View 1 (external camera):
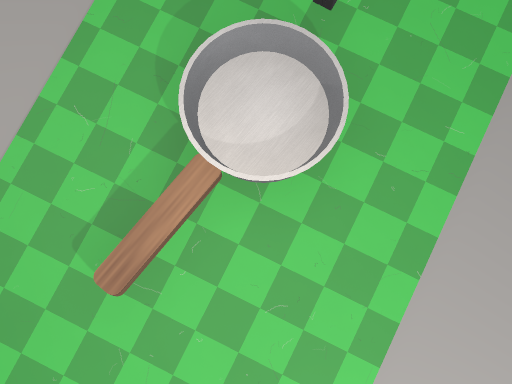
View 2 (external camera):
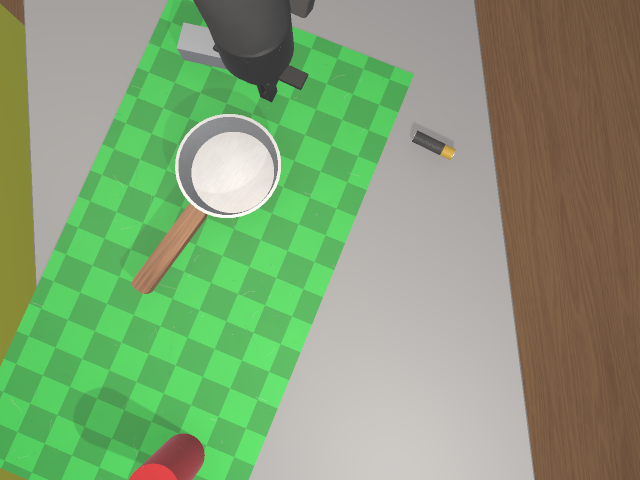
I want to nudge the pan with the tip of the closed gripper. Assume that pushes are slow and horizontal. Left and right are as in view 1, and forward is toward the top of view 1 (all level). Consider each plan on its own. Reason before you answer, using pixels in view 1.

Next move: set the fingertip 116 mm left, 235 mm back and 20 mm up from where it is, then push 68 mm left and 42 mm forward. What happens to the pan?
Center of mass: (254, 119)
Path: (161, 310) to (63, 248)
Looking along the push, its line passes 149 mm left of the center of mass.
Pushing on the left turns it clockwise.
Answer: It slides, and turns clockwise by about 20° (seen from above).

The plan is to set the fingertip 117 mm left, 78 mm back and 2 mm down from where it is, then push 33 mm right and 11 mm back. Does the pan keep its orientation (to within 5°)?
Center of mass: (254, 119)
Path: (170, 96) to (215, 111)
Looking along the push, its line passes 1 mm right of the center of mass.
That leaves almost no lever to turn it.
Answer: Yes.

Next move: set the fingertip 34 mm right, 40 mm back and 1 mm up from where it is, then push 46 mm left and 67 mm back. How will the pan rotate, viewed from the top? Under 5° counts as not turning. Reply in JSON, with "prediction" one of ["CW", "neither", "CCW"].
Center of mass: (254, 119)
Path: (373, 47) to (313, 133)
Looking along the push, its line passes 40 mm left of the center of mass.
Pushing on the left turns it clockwise.
Answer: {"prediction": "CW"}

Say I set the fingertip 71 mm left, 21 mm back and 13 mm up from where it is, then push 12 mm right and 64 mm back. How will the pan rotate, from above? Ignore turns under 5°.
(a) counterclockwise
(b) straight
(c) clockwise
Center of mass: (254, 119)
Path: (231, 16) to (248, 100)
Looking along the push, its line passes 2 mm right of the center of mass.
That leaves almost no lever to turn it.
Answer: b

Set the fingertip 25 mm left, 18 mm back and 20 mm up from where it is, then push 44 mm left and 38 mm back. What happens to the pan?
Center of mass: (254, 119)
Path: (294, 8) to (233, 58)
Looking along the push, its line passes 41 mm right of the center of mass.
Pushing on the right turns it counterclockwise.
Answer: It slides, and turns counterclockwise by about 20° (seen from above).
